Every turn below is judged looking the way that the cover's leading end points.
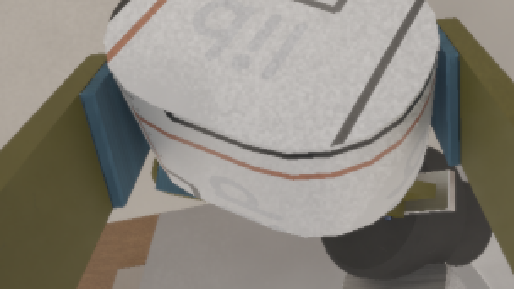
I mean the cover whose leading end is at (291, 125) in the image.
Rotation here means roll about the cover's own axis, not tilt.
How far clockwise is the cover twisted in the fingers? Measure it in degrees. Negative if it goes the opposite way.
31.8

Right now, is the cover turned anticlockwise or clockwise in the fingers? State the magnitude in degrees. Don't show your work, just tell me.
clockwise, 31.8 degrees
